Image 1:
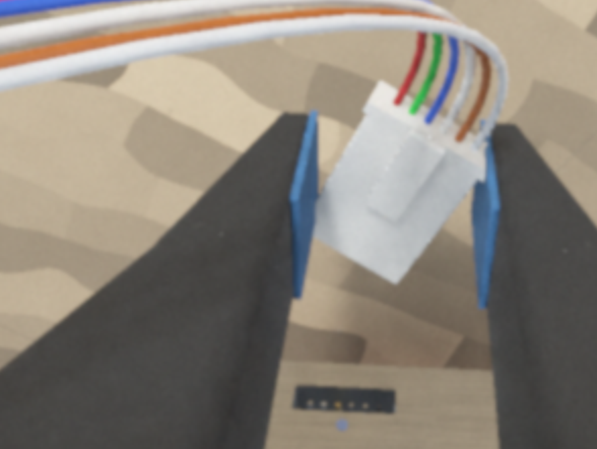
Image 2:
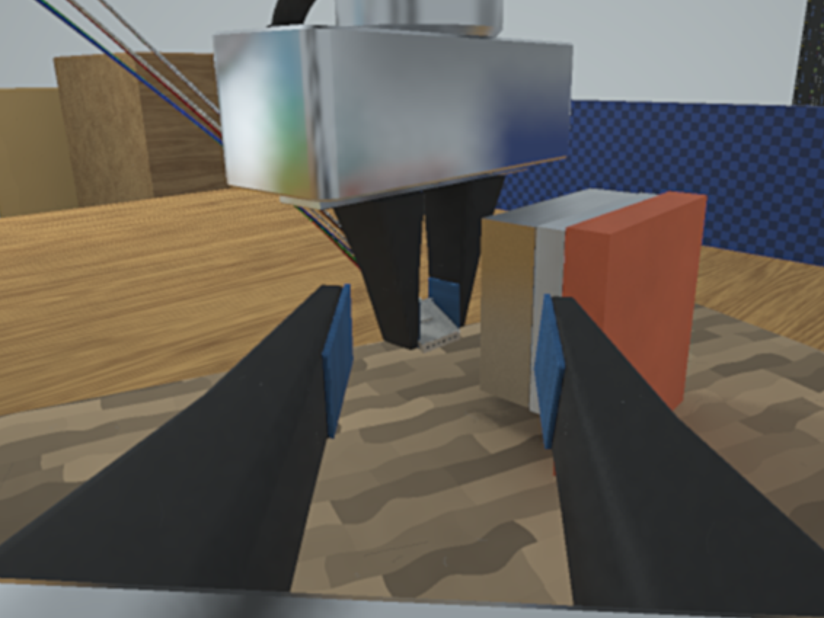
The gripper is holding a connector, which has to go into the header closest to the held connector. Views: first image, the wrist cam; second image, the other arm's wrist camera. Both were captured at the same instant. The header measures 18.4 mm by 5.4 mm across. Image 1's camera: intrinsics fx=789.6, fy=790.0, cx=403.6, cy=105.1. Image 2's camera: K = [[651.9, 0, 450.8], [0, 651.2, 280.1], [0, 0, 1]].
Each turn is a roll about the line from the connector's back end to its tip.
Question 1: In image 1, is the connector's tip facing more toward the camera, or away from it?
away
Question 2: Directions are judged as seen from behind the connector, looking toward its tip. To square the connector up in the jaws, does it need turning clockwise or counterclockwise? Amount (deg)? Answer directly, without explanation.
15.8° counterclockwise
